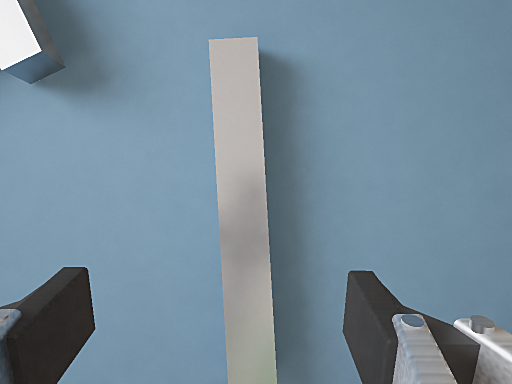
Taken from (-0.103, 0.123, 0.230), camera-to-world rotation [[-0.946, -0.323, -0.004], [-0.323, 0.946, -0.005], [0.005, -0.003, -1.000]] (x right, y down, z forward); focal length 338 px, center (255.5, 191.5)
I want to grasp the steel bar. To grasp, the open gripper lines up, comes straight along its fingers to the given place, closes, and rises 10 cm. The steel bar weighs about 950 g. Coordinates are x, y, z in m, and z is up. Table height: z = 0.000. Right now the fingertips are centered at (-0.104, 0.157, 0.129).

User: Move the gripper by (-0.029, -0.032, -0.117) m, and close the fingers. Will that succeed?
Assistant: No.
